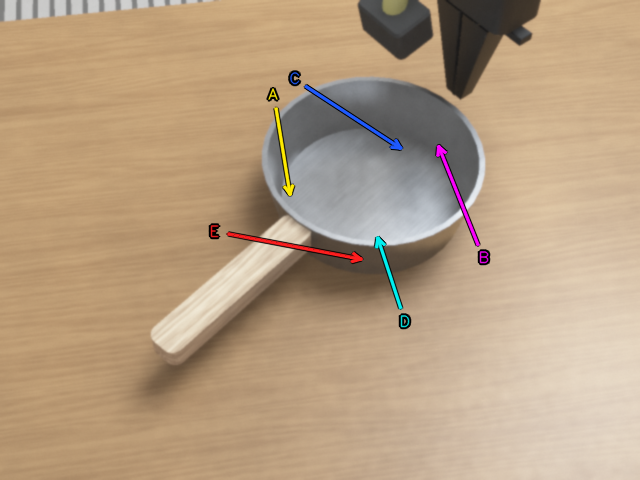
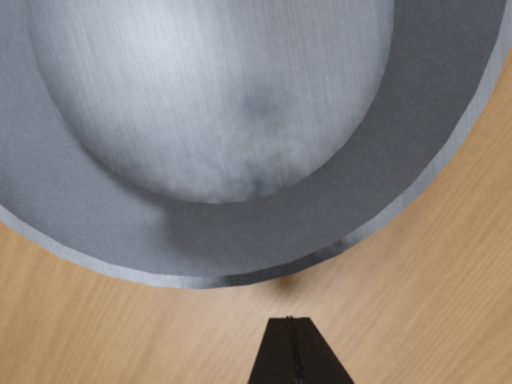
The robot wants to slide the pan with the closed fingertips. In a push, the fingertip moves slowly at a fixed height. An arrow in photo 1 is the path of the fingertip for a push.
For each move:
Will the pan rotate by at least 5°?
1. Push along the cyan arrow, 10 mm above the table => No
